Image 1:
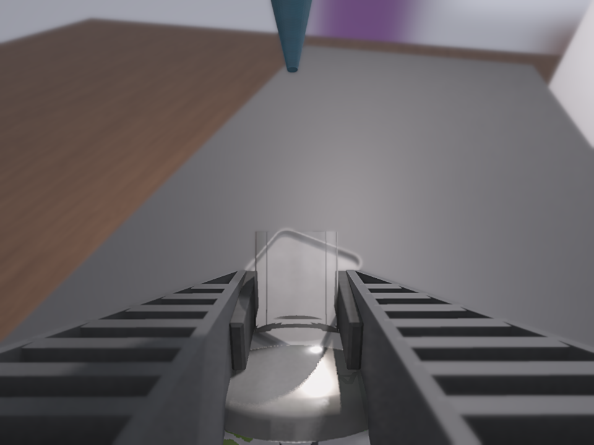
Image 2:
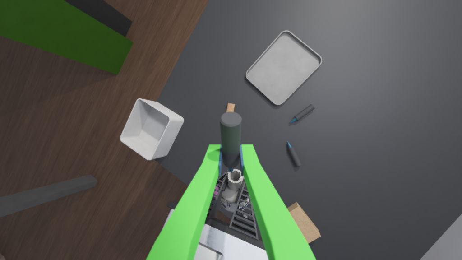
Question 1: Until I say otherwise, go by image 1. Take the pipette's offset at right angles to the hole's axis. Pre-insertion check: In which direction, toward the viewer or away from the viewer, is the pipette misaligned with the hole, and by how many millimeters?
Toward the viewer, 11 mm

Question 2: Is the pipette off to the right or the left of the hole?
It's off to the left.

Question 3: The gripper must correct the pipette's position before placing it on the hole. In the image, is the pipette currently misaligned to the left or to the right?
To the left

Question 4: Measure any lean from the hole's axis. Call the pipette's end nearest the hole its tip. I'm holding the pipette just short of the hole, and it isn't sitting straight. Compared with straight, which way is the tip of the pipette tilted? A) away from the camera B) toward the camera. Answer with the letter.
B

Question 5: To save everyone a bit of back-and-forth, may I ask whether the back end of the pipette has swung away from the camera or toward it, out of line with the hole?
Away

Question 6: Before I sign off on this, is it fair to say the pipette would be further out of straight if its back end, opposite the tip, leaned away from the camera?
Yes
